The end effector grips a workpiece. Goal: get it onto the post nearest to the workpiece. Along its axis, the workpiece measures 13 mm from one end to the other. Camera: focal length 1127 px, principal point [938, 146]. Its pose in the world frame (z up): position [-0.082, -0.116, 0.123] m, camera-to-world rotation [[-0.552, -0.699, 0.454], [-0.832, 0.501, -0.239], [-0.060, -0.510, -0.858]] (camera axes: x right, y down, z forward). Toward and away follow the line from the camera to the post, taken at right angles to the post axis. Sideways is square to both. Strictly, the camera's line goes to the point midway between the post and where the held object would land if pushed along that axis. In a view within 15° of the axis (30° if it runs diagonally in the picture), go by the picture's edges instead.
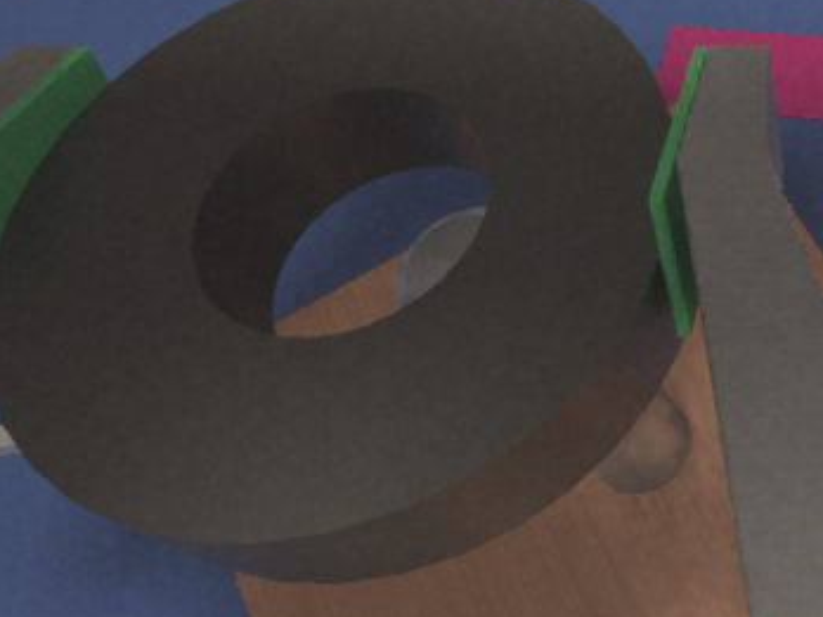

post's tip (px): [459, 262]
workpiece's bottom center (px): [407, 275]
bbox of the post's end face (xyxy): [406, 215, 511, 312]
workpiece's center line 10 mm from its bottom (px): [361, 223]
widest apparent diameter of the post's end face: 113 px
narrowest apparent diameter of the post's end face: 87 px
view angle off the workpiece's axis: 36°
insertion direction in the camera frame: [0.06, 0.51, 0.86]
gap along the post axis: 2 mm
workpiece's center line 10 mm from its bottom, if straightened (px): [353, 227]
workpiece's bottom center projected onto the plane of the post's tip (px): [417, 284]
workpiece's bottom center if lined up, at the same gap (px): [449, 253]
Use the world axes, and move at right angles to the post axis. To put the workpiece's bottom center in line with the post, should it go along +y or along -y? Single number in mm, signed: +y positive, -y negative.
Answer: -4
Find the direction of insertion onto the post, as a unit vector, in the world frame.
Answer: [0.00, 0.00, -1.00]
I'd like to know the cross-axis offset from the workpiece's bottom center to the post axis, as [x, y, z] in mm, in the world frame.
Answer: [-0.1, -4.2, 0.0]
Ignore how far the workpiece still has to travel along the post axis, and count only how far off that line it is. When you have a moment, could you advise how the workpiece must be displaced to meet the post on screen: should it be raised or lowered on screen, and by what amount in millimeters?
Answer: Raised, 4 mm
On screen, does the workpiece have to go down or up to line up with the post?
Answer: Up
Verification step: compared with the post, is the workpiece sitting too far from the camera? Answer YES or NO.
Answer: YES
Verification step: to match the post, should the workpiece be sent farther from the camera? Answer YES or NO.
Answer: NO
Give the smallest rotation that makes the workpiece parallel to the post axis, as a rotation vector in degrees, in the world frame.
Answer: [-4, 0, 0]
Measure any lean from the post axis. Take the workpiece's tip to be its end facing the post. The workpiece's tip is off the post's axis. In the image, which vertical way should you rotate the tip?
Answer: Up
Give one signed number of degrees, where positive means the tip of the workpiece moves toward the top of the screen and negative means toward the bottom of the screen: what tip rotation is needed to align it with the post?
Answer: 4
